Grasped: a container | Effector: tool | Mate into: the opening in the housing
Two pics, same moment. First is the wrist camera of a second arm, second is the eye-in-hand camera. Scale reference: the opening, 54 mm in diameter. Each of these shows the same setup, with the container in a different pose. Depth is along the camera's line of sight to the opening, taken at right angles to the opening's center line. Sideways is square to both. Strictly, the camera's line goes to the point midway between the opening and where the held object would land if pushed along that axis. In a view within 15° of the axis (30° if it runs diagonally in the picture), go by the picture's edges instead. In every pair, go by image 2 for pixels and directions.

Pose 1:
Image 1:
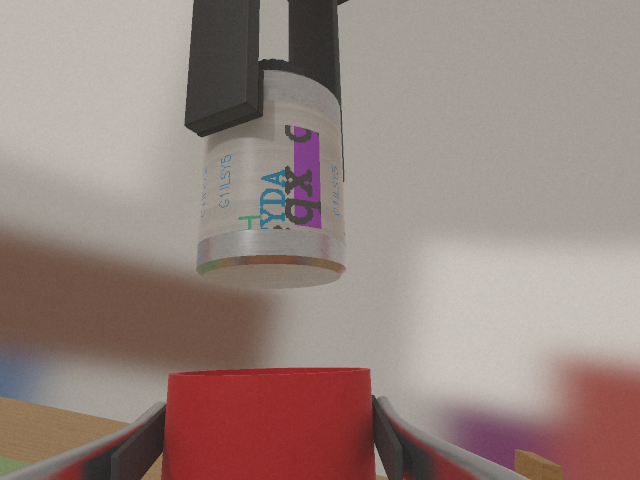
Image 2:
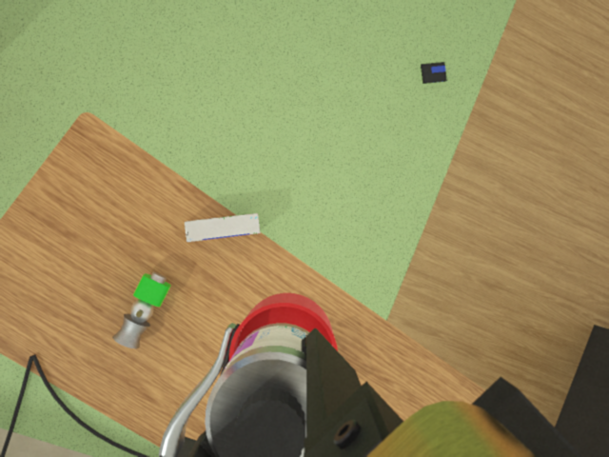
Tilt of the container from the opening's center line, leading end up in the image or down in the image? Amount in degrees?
0 degrees

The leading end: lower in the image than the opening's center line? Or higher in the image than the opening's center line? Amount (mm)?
0.0 mm
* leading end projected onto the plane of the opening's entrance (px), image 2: (283, 357)

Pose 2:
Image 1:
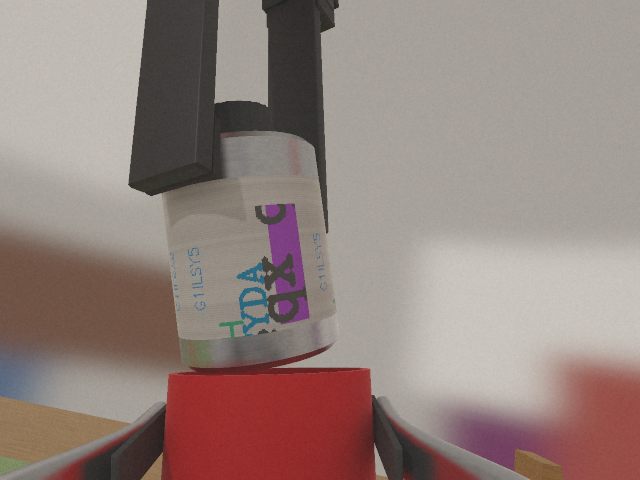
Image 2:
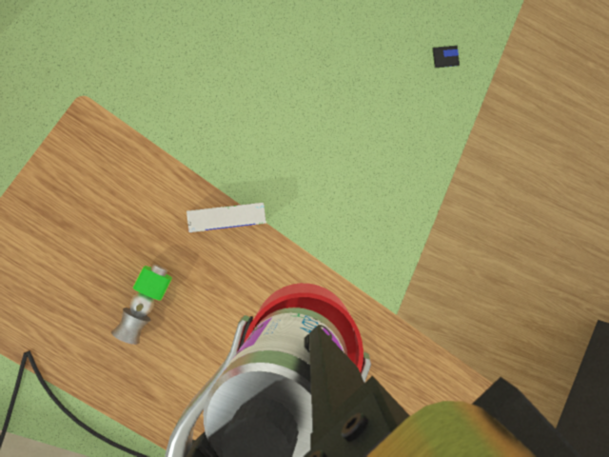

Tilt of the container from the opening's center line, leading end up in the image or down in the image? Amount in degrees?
up, 11 degrees

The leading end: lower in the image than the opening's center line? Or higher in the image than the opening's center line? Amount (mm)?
higher, 0.8 mm
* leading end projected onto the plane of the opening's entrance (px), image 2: (298, 351)

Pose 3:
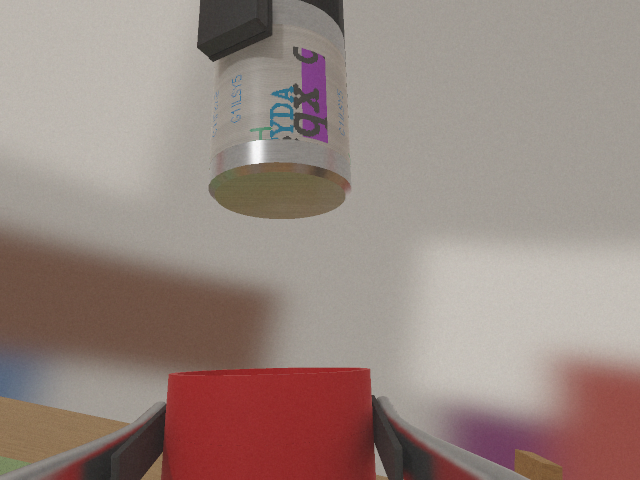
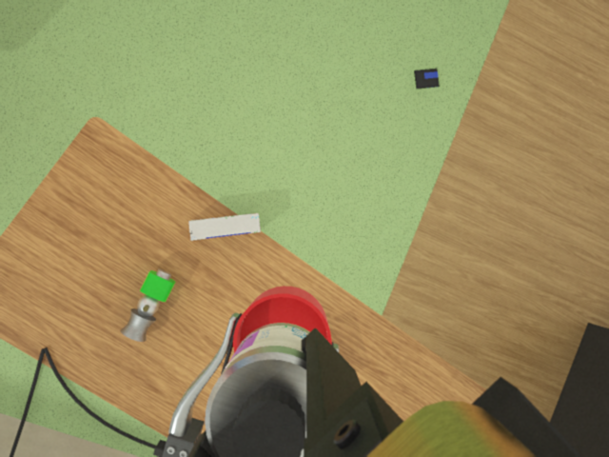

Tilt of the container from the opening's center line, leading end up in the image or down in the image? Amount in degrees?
0 degrees

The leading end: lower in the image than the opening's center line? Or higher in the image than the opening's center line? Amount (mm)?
lower, 1.6 mm
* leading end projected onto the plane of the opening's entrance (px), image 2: (286, 345)

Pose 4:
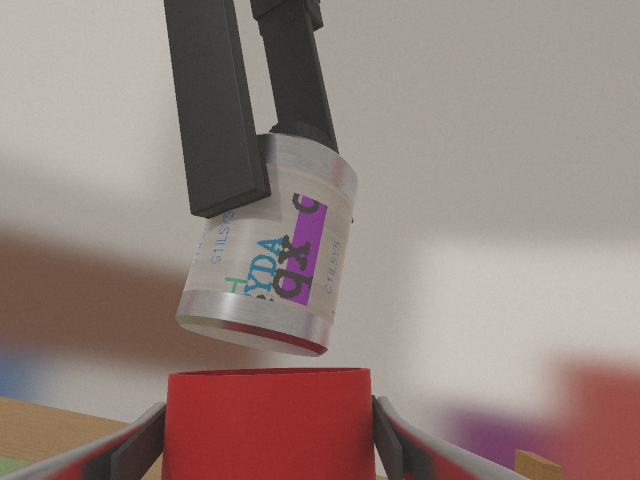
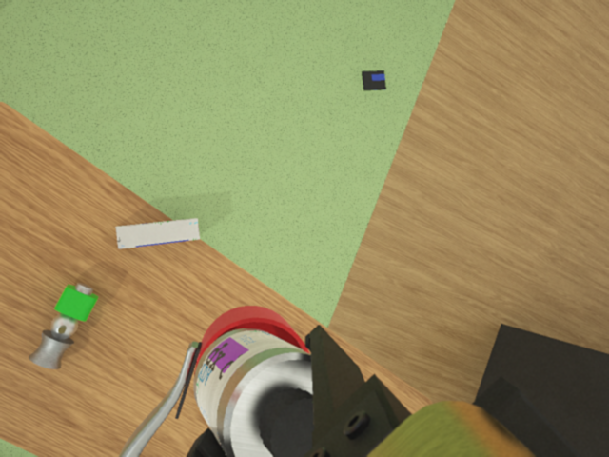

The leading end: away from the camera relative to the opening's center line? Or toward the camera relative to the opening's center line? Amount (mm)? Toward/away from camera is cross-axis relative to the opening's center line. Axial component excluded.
toward, 3.5 mm
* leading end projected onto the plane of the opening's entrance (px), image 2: (242, 373)

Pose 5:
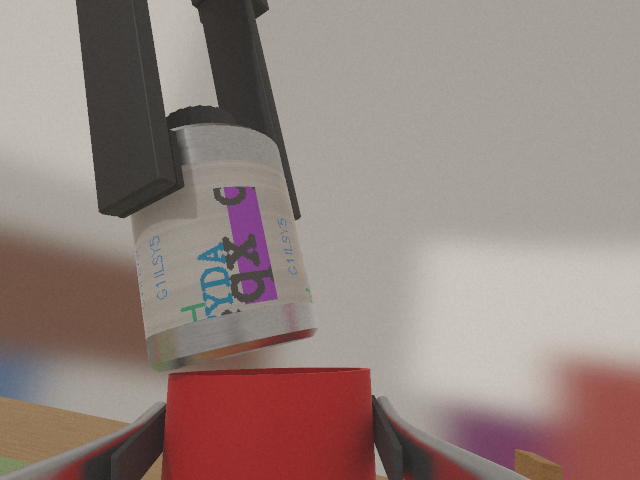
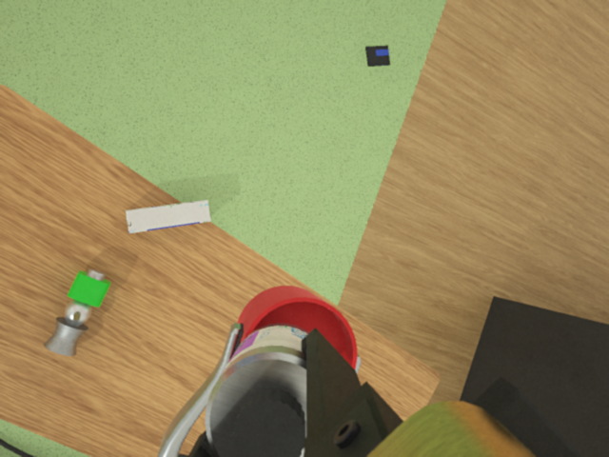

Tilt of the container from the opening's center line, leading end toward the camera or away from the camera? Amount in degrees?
away, 7 degrees
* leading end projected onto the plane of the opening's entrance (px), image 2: (279, 369)
